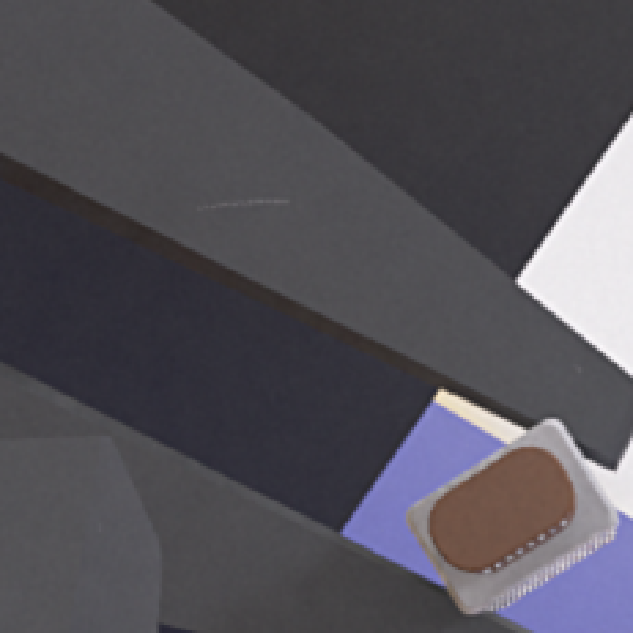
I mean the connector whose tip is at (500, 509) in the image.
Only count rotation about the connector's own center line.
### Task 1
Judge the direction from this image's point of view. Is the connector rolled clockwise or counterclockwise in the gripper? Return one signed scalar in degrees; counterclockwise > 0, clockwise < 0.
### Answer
-31
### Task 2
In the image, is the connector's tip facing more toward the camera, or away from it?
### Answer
Toward
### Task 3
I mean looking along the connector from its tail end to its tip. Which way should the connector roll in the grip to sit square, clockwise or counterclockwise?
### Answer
Clockwise
